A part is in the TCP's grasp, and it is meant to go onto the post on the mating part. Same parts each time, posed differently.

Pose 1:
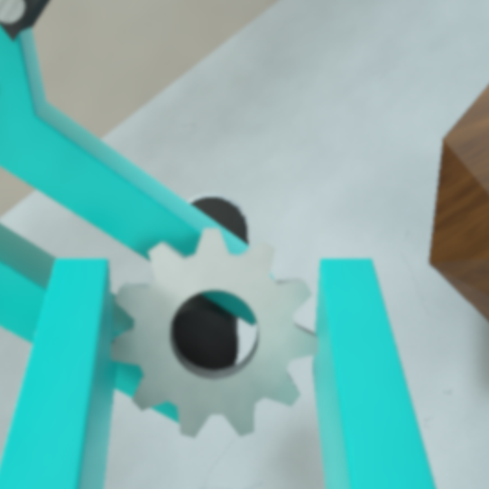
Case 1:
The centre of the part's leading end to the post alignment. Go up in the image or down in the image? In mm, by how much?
down, 4 mm
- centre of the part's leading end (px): (214, 327)

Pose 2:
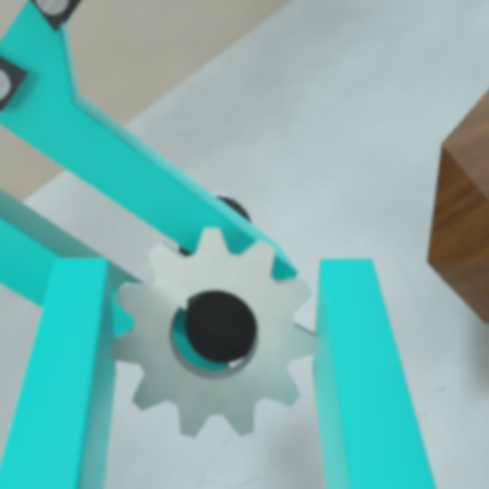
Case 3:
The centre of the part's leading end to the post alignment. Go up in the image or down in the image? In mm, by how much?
down, 3 mm
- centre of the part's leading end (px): (214, 327)

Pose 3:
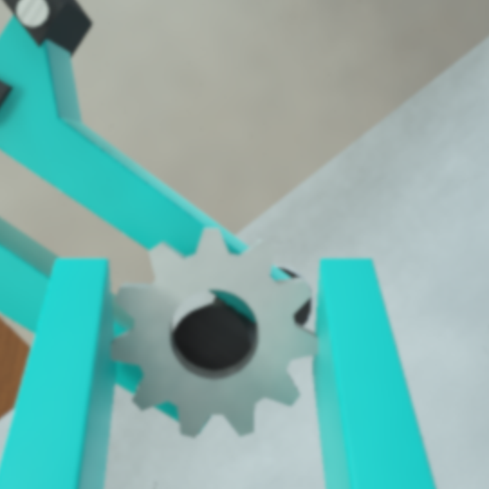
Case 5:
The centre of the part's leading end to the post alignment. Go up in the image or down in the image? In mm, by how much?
down, 3 mm
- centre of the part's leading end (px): (214, 327)

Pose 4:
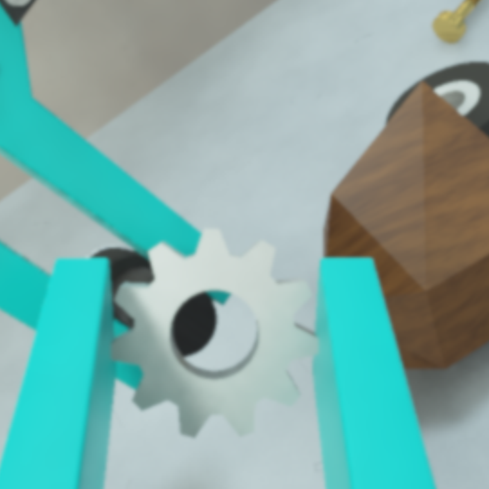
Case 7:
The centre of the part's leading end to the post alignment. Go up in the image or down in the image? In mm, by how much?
0 mm
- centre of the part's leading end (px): (214, 328)

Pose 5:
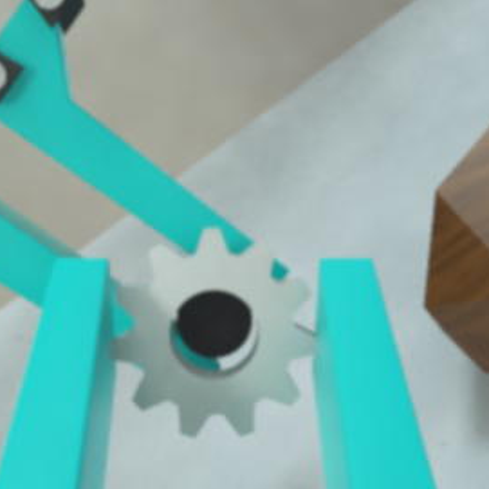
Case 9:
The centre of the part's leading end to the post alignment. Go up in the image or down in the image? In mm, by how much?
0 mm
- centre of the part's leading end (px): (214, 327)

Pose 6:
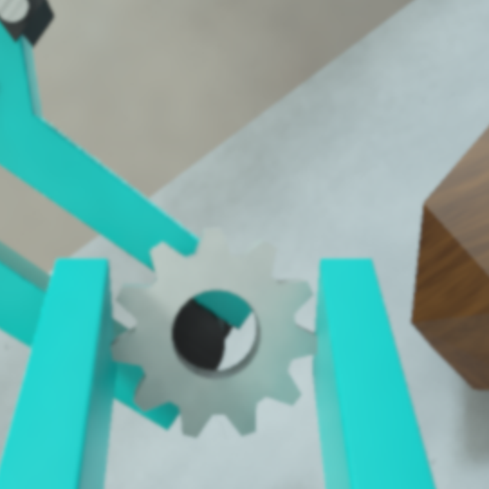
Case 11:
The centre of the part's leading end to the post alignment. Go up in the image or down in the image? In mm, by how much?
down, 3 mm
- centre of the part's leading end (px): (213, 328)
